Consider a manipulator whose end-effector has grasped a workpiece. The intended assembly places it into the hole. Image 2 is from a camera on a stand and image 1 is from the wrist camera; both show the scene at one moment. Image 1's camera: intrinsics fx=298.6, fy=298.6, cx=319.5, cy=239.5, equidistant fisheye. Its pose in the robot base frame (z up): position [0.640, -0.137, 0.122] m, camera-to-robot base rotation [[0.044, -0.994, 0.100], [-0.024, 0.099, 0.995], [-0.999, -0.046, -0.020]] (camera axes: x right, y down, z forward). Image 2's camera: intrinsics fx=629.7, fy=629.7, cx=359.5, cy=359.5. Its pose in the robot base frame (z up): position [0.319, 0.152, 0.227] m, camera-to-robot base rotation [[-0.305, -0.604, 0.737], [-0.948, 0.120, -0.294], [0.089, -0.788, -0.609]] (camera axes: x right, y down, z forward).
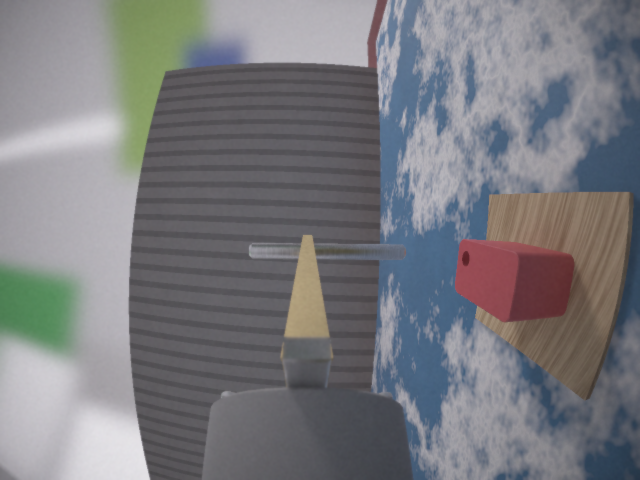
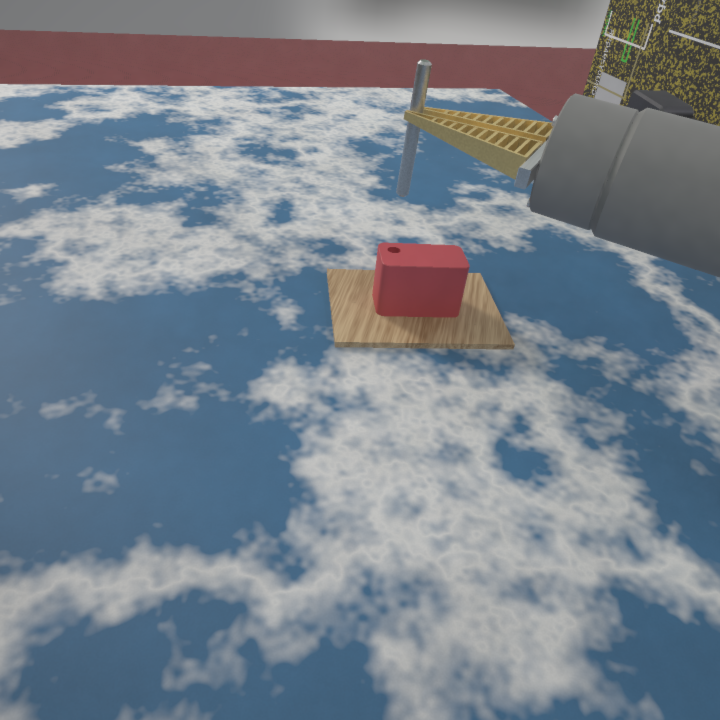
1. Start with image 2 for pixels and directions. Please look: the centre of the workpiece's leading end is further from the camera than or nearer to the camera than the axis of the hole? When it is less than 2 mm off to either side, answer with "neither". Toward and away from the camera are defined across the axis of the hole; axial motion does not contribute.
further

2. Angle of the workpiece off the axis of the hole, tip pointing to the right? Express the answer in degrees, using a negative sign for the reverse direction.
-2

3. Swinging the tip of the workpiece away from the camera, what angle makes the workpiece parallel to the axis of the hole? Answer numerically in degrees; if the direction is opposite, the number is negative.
-1

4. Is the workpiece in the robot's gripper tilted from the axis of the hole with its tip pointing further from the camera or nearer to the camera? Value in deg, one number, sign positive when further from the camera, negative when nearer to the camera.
1
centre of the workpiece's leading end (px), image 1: (404, 252)
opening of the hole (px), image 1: (465, 258)
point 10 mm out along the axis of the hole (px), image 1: (449, 258)
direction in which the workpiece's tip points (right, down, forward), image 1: [1.00, 0.01, 0.04]
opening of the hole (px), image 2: (394, 249)
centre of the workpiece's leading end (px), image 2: (402, 194)
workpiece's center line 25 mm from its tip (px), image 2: (409, 154)
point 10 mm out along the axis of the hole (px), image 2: (396, 235)
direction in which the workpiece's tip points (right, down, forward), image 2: [-0.12, 0.77, 0.63]
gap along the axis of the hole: 35.8 mm
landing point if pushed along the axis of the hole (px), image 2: (394, 248)
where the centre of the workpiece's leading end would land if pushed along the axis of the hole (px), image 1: (466, 254)
